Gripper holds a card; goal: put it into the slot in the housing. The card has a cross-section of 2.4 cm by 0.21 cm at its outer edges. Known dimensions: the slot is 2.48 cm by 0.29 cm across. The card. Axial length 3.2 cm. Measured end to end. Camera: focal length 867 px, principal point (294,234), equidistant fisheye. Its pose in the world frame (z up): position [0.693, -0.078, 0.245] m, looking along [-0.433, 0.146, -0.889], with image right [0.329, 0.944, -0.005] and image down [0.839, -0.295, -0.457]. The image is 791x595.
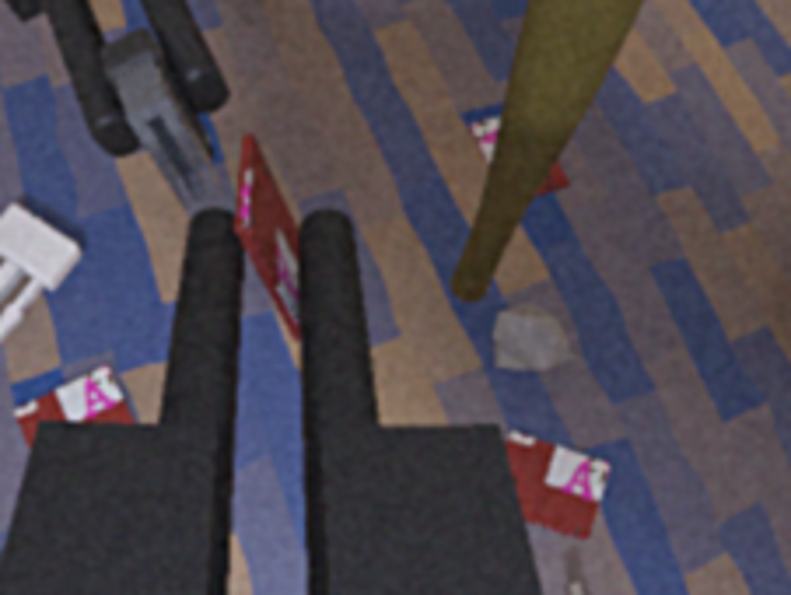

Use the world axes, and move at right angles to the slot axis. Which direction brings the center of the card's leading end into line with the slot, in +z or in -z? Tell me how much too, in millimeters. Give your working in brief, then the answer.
Move right ≈ -14.7 mm, along [-0.04, 0.99, 0.13]
Move away from the camera ≈ -2.7 mm, along [0.29, 0.14, -0.95]
z: -14.7 × 0.13 + -2.7 × -0.95 = 0.7 mm
=> +z, 0.7 mm
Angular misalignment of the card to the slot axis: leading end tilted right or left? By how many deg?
right, 13°
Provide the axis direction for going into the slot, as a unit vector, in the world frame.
[-0.96, 0.00, -0.30]
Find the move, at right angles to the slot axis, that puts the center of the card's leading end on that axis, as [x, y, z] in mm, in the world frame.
[-0.2, -14.9, 0.6]
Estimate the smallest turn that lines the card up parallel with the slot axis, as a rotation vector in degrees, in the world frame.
[-5, 14, 15]
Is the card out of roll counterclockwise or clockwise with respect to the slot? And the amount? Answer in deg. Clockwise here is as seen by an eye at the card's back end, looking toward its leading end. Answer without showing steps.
0°
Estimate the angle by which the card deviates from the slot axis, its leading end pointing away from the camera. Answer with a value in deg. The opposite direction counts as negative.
16
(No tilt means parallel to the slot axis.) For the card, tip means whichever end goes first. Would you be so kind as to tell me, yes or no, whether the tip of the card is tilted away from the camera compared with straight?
Yes
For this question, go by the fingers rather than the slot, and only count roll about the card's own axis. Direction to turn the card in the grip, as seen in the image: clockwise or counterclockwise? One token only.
clockwise
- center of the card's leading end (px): (272,186)
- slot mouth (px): (179,161)
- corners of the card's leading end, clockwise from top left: (242,135), (252,131), (301,234), (291,238)
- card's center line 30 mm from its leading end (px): (271,279)
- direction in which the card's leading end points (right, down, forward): [-0.02, -0.54, 0.84]
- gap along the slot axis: 14.1 mm
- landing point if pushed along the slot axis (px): (251,142)
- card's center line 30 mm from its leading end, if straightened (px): (326,301)
